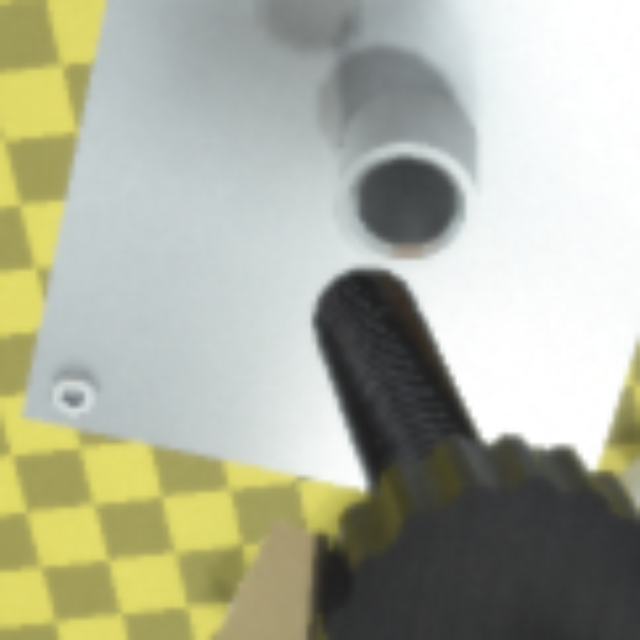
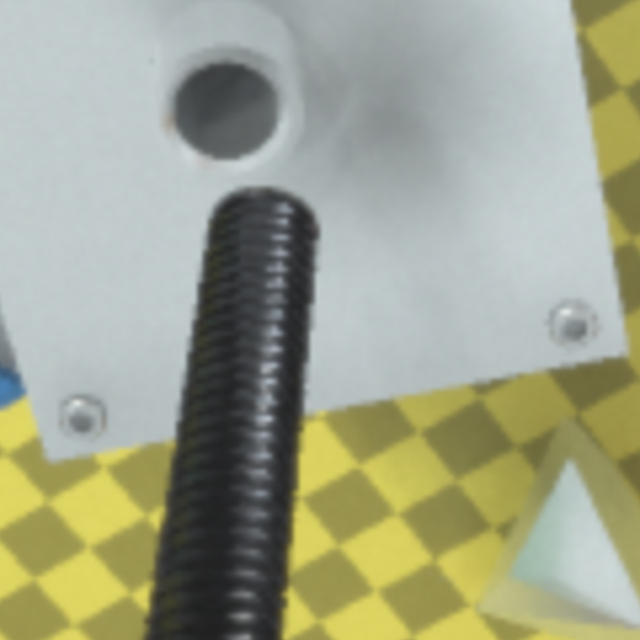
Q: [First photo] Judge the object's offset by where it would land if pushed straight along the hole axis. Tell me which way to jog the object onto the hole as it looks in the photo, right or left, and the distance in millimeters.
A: Right, 3 millimeters
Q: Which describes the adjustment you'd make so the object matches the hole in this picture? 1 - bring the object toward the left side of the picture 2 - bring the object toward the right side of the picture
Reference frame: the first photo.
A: 2
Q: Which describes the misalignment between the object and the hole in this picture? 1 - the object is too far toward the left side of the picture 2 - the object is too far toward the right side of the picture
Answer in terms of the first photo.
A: 1
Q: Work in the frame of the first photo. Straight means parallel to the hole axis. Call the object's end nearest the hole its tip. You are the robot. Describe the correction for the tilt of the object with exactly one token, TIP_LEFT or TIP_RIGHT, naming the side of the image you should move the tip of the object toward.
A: TIP_RIGHT
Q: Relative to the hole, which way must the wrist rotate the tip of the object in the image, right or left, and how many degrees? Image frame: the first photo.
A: Right, 12 degrees
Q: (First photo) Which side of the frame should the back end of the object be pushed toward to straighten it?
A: Left
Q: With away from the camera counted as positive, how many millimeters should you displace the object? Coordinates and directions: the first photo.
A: 1 mm
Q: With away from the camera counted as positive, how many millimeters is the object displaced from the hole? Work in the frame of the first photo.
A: -1 mm
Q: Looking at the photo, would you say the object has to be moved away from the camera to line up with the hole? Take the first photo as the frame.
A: Yes
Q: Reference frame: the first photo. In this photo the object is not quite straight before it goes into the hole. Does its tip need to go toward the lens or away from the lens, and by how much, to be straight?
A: Toward the lens, 13°
